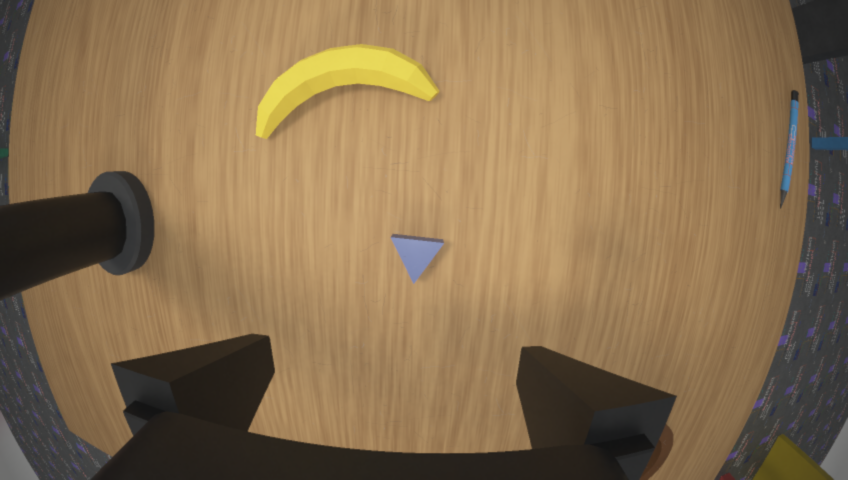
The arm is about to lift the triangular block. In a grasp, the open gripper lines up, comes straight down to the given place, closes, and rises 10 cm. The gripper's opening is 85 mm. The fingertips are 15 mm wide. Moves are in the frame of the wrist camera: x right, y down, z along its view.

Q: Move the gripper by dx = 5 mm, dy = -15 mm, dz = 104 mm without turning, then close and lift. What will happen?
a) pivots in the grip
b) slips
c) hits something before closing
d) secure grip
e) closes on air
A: e

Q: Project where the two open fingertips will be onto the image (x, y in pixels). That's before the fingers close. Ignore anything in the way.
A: (347, 278) and (483, 282)

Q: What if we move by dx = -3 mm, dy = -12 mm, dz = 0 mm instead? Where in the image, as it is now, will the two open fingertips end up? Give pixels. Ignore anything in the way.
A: (261, 320) and (510, 331)

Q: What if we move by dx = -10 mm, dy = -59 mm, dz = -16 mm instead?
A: (218, 176) and (501, 177)

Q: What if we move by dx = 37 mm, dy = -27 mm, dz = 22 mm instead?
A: (382, 274) and (592, 277)

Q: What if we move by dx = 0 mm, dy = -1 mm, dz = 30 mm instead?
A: (300, 331) and (500, 339)

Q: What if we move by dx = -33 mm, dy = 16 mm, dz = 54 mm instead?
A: (260, 346) and (421, 359)

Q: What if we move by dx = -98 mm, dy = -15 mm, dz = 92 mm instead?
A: (200, 276) and (313, 284)
